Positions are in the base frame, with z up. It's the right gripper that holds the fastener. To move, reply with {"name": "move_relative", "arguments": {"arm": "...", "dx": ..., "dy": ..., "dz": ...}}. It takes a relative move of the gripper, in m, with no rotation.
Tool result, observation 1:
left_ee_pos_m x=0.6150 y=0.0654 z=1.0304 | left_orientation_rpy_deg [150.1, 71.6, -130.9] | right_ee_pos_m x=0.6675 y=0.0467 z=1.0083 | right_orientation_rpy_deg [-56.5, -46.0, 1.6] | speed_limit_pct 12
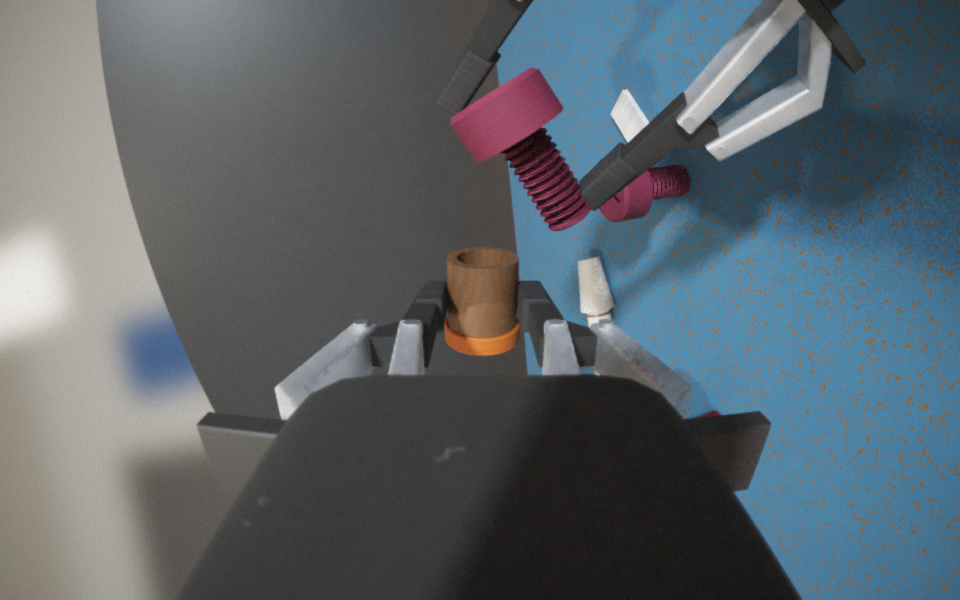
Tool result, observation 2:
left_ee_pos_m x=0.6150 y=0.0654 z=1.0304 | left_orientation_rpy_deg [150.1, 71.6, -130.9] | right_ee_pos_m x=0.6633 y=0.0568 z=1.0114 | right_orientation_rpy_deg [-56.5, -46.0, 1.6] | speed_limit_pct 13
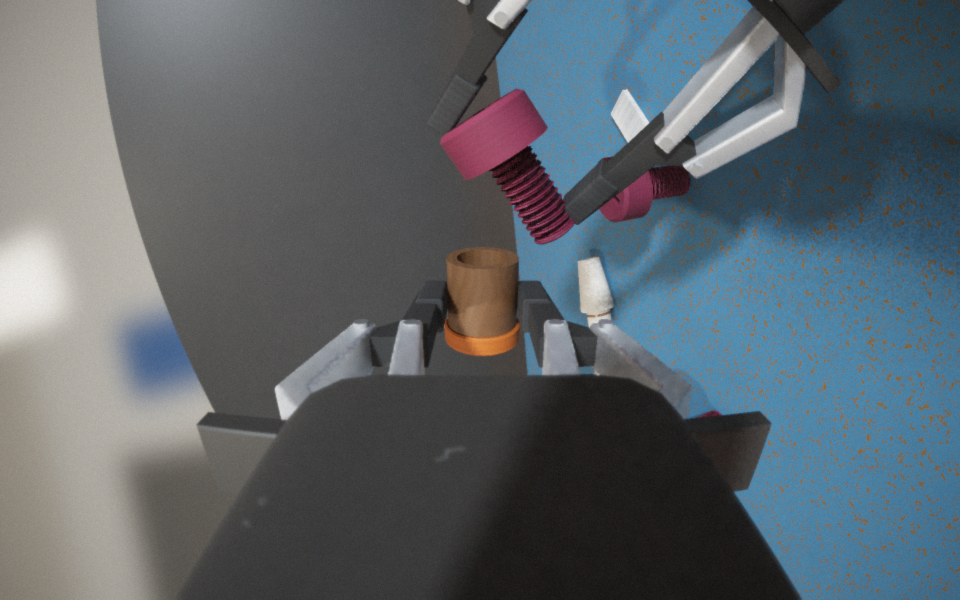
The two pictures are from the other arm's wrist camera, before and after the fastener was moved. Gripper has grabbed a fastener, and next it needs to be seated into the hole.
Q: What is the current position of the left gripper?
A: x=0.6150 y=0.0654 z=1.0304
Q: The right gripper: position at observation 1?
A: x=0.6675 y=0.0467 z=1.0083
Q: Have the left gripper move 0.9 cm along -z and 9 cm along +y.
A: {"name": "move_relative", "arguments": {"arm": "left", "dx": 0.0000, "dy": 0.0900, "dz": -0.0090}}
